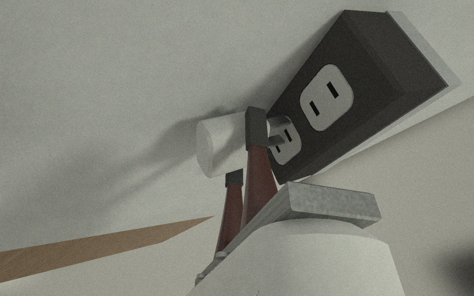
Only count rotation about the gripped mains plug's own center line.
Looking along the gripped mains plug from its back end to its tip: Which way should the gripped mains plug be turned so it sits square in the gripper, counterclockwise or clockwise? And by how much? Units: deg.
16° clockwise
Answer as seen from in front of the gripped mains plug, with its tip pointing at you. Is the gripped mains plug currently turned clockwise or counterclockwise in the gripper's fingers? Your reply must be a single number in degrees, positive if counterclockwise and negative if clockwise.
-16
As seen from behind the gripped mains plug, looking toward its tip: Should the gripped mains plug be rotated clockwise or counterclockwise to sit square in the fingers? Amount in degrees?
16° clockwise
